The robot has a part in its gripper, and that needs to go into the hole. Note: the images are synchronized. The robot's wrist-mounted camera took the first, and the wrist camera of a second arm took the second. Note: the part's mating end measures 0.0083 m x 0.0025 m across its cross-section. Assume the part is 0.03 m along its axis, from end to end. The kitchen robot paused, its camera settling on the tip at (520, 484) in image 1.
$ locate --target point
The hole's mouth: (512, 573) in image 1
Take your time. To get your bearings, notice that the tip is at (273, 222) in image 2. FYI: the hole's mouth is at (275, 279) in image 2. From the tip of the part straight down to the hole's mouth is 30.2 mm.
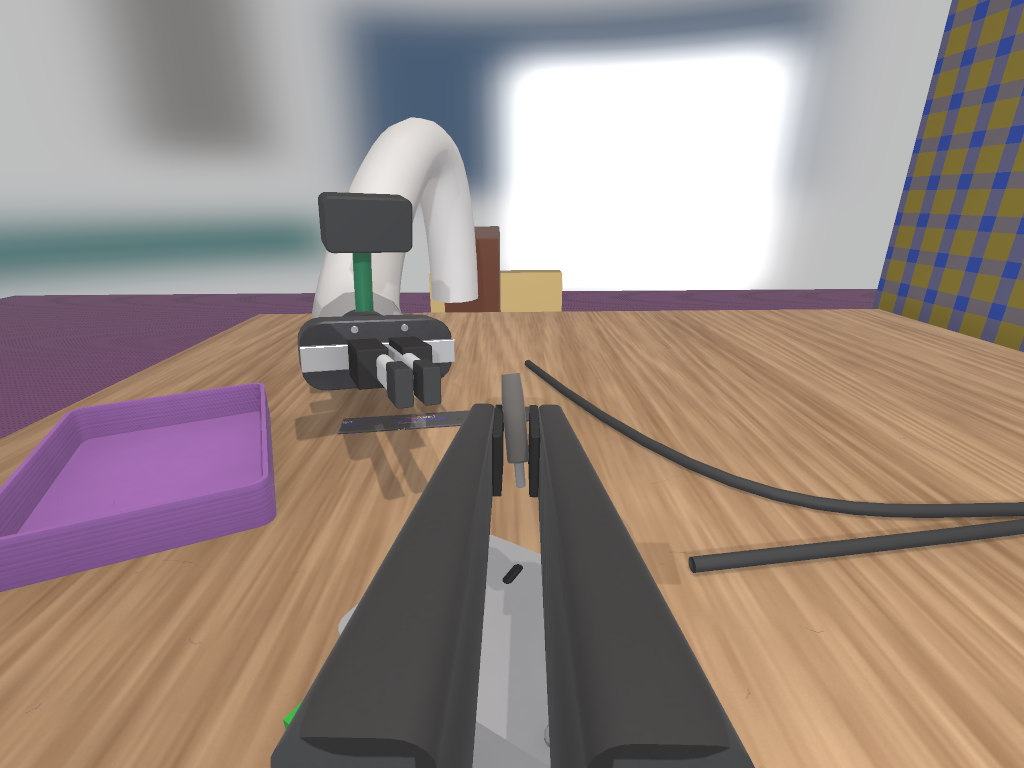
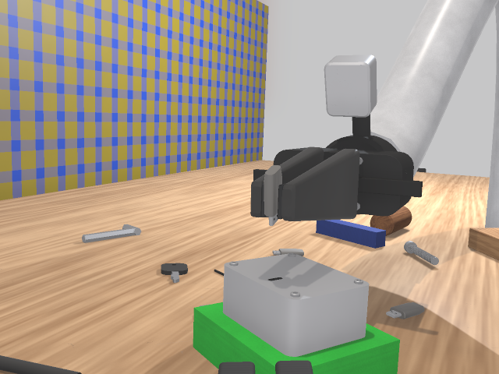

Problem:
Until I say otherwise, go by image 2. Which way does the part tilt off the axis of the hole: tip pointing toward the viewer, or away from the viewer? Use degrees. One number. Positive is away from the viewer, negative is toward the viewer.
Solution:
20
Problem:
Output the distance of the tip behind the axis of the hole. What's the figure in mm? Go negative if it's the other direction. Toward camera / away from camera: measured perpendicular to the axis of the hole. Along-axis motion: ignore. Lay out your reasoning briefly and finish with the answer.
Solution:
Image 2: tip at (273, 222), hole at (275, 279)
Image 1: tip at (520, 484), hole at (512, 573)
Let g be the gap along the axis, d the offset away from image 2's camera, and s the offset to the right in image 2
s ≈ -2.3 mm
In image 2 it looks 28.9 mm out along the axis: 0.95 g + 0.31 d = 28.9
In image 1 it looks 22.7 mm out along the axis: 0.74 g - 0.62 d - 0.25 s = 22.7
Solving: g = 30.3 mm, d = 0.4 mm
Answer: 0.4
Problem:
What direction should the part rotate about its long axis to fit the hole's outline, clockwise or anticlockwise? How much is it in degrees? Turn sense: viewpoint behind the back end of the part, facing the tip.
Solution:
30° clockwise
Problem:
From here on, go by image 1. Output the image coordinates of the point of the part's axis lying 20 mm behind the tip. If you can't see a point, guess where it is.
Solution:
(514, 411)
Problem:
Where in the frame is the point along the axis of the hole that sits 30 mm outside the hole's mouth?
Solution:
(512, 485)
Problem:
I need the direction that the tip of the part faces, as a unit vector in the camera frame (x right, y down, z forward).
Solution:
[0.09, 1.00, 0.02]
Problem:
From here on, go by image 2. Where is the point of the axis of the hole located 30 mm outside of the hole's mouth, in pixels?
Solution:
(277, 223)
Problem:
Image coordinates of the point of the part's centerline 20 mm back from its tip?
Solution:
(273, 188)
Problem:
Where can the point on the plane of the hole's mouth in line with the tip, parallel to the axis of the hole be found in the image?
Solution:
(271, 278)
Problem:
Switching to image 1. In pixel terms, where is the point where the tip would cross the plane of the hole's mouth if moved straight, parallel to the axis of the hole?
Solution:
(520, 573)
